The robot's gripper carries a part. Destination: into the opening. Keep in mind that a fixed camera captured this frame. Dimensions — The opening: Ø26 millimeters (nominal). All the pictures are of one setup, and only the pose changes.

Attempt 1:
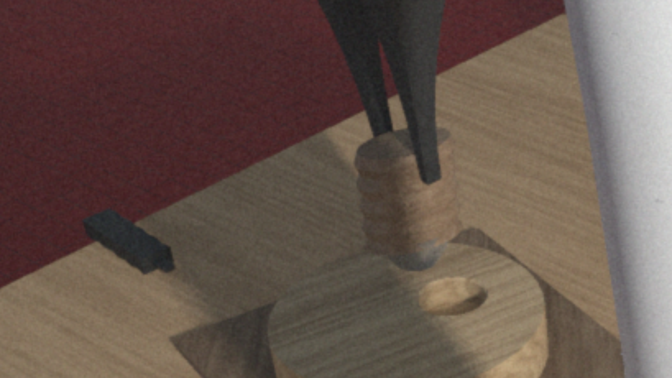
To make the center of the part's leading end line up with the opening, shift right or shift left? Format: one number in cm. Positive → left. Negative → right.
-1.18
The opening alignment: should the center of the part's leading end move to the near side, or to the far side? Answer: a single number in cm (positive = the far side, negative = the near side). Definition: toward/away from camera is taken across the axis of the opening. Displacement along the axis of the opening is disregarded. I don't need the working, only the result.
-0.75
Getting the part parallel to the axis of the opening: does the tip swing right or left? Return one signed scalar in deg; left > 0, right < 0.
-2
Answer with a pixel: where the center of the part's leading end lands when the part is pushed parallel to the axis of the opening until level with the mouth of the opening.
(420, 289)

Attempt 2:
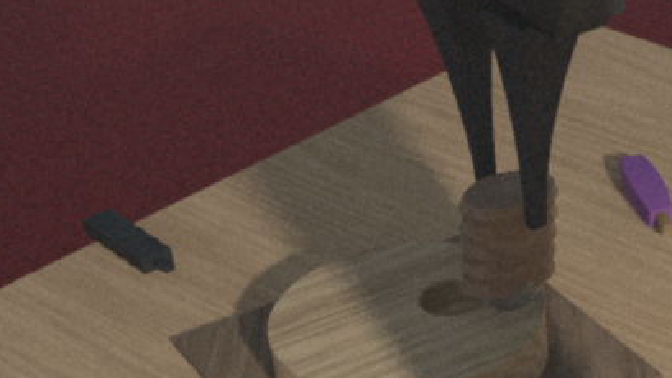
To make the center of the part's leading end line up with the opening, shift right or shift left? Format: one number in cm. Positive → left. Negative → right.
2.11
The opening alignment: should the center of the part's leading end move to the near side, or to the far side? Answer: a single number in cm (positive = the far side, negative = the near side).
0.72
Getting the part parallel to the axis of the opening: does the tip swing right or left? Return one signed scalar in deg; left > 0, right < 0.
-5
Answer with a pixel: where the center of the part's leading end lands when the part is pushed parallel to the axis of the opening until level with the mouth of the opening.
(508, 300)

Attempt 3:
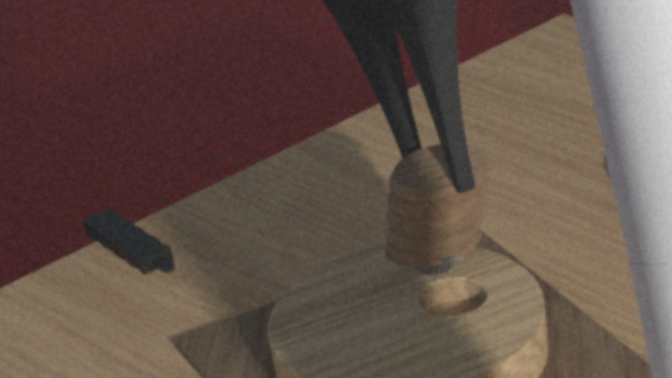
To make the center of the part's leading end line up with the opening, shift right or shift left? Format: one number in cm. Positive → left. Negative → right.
-0.62
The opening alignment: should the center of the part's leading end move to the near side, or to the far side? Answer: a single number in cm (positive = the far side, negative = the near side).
-1.20
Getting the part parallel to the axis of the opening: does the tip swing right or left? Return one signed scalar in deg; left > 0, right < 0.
-9
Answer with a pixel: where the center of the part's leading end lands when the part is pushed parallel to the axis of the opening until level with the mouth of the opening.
(434, 281)

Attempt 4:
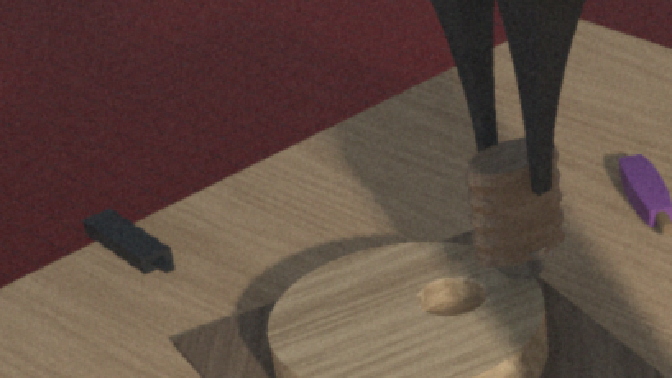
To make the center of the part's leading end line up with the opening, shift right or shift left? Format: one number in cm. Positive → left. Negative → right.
2.81
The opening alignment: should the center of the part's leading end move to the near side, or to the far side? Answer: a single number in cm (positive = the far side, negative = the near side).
-0.63
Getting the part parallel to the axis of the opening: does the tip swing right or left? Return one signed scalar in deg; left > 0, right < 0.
0
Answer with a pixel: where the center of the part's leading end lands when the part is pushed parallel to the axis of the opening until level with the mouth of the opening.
(523, 280)

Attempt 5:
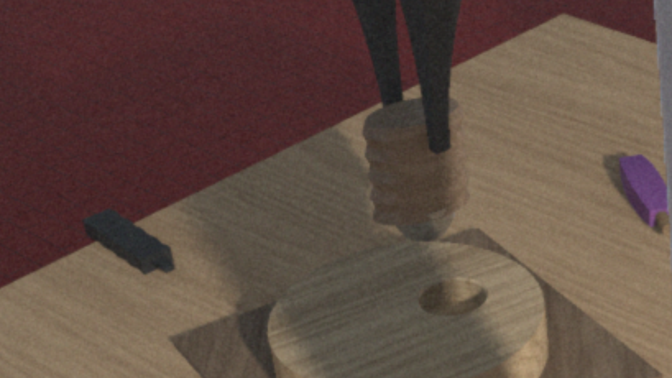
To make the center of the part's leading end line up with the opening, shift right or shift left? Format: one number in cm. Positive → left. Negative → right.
-0.72
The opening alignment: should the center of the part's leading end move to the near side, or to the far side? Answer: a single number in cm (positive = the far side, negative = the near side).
-1.38
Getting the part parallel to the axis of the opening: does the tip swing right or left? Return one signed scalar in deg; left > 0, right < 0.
-1
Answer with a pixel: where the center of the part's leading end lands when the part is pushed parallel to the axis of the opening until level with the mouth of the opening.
(431, 279)

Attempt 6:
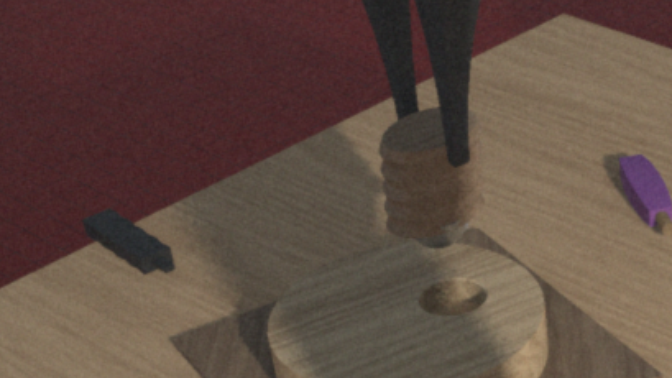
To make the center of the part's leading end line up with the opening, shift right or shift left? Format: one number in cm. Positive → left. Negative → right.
-0.26
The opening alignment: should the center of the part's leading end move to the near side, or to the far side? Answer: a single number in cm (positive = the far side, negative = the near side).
-0.45
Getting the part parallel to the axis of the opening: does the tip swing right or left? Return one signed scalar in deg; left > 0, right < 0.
-3
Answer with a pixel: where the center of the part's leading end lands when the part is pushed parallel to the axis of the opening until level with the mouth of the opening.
(444, 290)

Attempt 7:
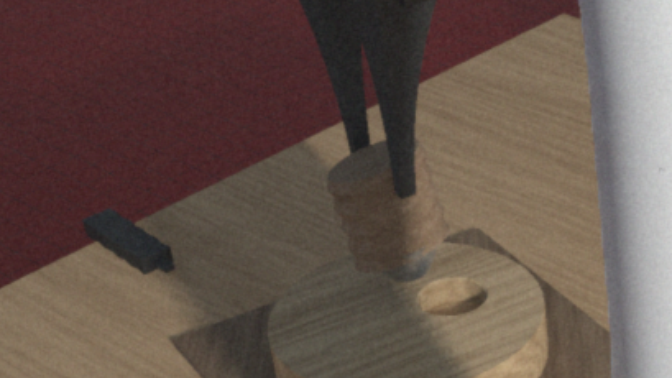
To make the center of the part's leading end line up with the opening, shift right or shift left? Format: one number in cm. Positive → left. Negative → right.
-1.46
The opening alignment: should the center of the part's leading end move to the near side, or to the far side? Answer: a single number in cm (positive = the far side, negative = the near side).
-0.85
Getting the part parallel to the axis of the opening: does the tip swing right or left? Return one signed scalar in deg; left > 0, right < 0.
8
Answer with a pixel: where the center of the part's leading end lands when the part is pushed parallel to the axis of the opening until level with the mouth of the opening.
(413, 289)

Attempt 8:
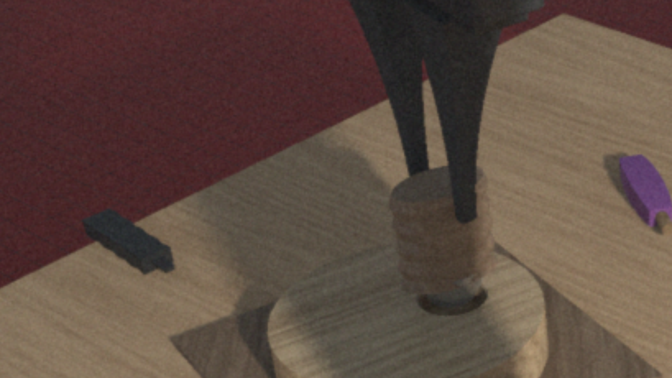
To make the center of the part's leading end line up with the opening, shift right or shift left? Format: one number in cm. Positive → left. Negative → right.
0.00
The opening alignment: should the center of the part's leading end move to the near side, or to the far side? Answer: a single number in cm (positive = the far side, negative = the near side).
0.00
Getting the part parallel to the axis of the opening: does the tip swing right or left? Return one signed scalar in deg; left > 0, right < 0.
0
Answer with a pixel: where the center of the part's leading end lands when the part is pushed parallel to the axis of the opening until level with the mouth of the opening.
(452, 296)
